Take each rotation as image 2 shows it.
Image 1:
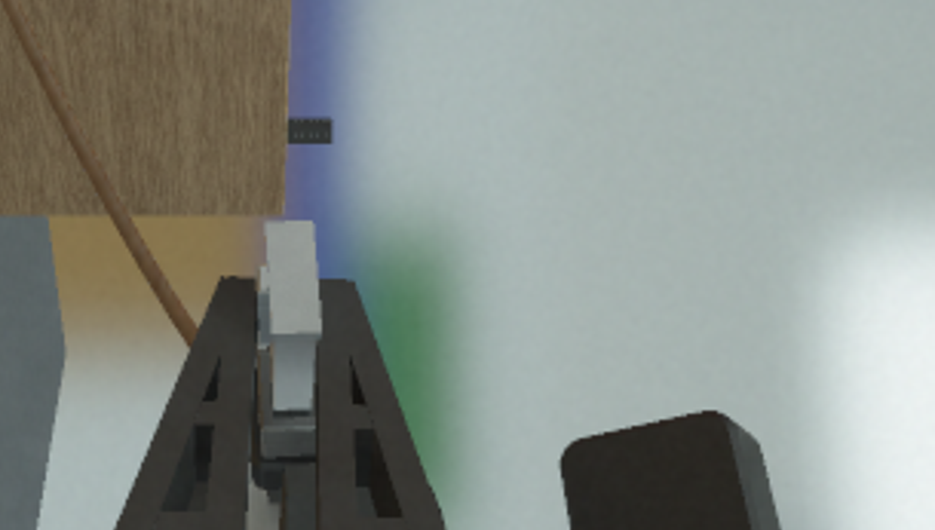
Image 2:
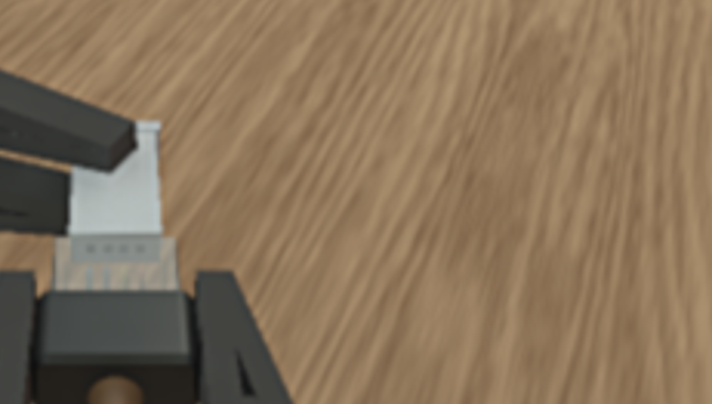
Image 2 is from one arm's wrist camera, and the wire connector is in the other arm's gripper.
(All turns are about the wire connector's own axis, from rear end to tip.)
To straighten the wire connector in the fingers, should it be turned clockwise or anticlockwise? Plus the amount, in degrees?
4.8° anticlockwise
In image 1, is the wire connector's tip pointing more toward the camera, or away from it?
away
